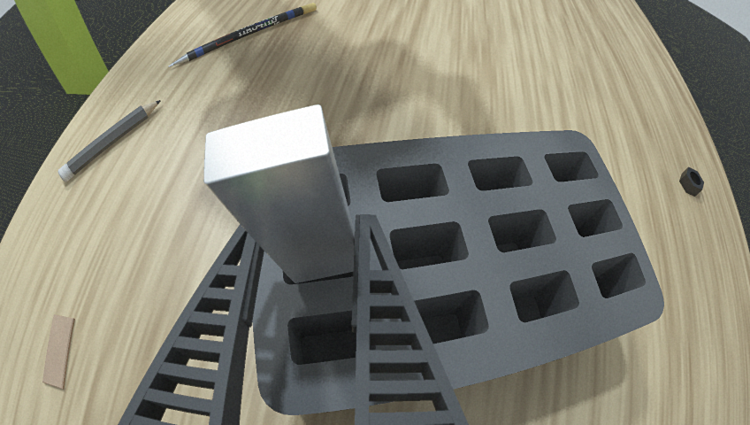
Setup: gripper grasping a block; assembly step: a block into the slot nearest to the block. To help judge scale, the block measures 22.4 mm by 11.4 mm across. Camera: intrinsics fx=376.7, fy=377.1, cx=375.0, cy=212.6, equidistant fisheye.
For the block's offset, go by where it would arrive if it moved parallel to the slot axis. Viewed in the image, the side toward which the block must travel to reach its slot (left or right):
Left
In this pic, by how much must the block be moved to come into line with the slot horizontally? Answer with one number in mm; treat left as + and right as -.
+1.5 mm
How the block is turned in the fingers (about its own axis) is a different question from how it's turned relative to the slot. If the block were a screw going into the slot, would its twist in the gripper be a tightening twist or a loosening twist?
It would be a loosening twist of 12 degrees.
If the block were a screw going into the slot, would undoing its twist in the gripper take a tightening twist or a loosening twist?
It would take a tightening twist of 12 degrees.
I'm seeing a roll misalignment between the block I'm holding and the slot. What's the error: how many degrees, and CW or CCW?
2° CCW
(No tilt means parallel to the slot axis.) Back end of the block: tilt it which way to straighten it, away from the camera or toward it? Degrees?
Away from the camera, 2°
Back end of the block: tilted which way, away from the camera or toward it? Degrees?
Toward the camera, 2°
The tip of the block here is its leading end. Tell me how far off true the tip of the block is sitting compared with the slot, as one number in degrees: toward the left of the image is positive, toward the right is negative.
-7°
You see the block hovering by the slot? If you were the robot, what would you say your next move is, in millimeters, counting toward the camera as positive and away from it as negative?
-2.2 mm
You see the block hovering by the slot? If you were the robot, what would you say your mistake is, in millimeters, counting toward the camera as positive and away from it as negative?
+2.2 mm
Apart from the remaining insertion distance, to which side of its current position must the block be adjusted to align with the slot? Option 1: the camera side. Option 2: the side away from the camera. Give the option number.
2
